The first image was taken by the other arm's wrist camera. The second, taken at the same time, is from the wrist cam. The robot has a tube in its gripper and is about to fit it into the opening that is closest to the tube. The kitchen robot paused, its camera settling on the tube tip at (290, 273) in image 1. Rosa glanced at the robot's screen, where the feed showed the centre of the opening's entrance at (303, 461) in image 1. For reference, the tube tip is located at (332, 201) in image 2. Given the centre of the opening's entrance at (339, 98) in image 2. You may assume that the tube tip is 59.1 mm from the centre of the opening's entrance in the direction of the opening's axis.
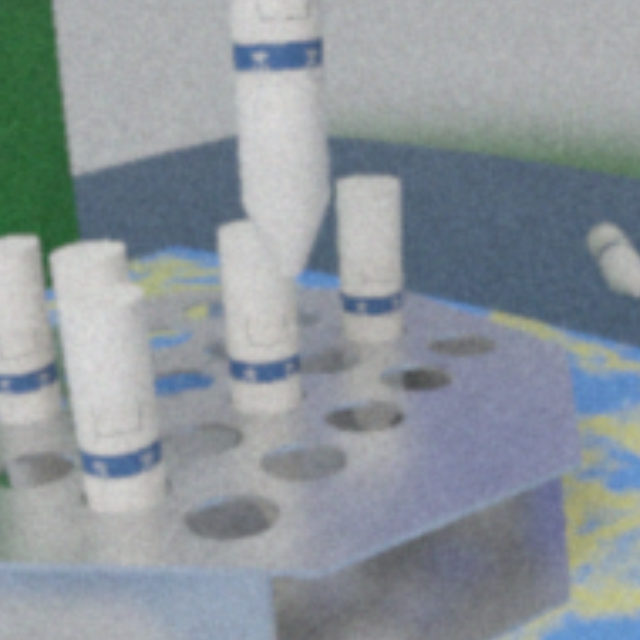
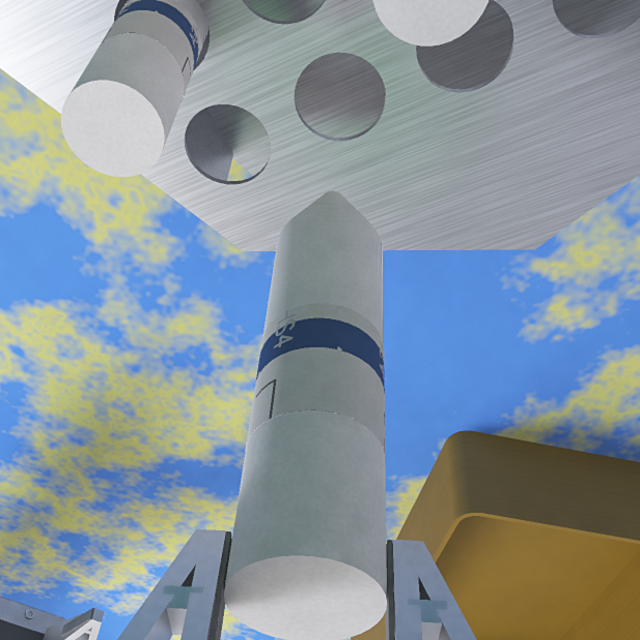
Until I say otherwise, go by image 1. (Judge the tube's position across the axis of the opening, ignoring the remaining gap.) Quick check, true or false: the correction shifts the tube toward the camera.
True
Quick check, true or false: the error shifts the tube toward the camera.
False
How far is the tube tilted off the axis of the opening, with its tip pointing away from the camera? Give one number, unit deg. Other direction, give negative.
0
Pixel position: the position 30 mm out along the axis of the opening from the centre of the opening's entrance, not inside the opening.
(298, 369)
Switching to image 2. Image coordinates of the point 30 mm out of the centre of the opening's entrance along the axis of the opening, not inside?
(336, 147)
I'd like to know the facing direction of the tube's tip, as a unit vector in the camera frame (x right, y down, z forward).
[0.06, -0.70, 0.71]
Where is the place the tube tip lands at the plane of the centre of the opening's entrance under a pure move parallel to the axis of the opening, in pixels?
(339, 95)
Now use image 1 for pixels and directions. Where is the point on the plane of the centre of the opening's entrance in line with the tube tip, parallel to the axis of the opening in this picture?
(301, 460)
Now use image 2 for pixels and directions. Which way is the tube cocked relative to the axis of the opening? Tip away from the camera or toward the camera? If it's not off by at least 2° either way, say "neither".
neither
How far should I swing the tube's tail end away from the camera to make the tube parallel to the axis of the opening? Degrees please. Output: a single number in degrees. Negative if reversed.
0
